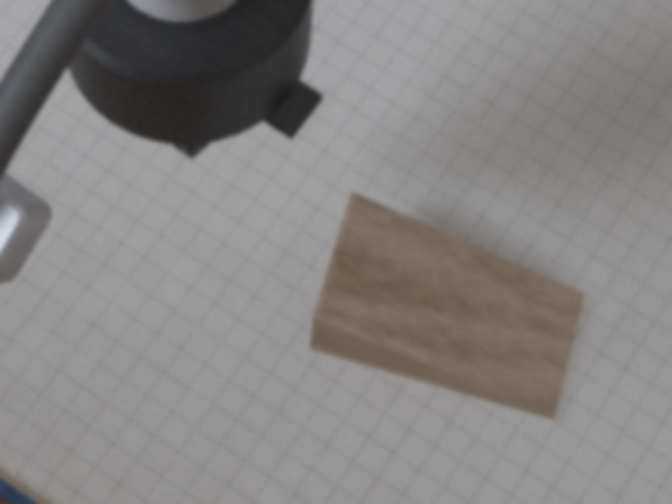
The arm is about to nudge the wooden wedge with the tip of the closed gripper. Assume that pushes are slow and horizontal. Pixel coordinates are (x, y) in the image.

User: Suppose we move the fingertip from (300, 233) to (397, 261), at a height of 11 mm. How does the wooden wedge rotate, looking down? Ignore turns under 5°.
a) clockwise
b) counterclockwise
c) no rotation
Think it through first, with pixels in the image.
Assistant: In the image, it goes mostly right.
The center of mass is at (415, 301).
The push's line passes above the center of mass.
Pushing right, above the center of mass, turns it clockwise.
Answer: a
